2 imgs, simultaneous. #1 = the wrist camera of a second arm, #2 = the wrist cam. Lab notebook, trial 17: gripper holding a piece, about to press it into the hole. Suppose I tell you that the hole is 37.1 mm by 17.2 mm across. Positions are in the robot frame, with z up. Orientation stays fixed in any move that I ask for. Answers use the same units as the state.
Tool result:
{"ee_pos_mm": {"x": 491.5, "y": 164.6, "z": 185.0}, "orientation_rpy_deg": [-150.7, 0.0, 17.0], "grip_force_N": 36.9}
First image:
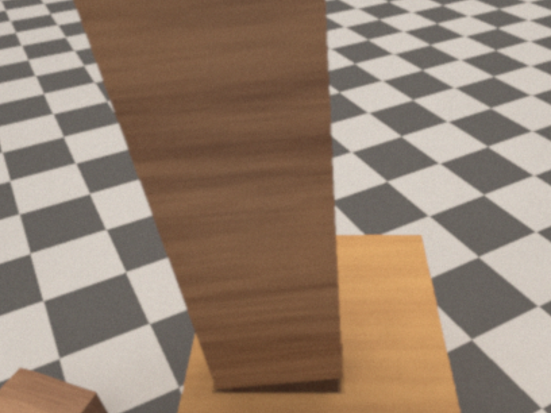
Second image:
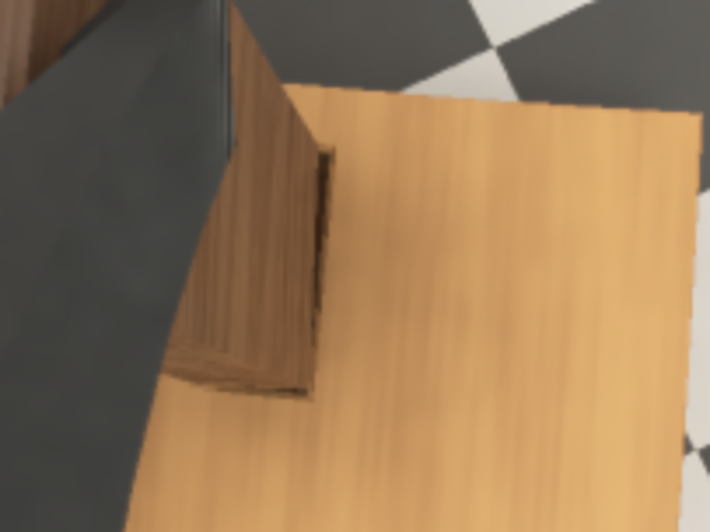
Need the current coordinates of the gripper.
{"x": 491.5, "y": 164.6, "z": 185.0}

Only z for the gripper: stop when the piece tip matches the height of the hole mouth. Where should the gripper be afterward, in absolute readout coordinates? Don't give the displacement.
{"x": 491.5, "y": 164.6, "z": 182.5}
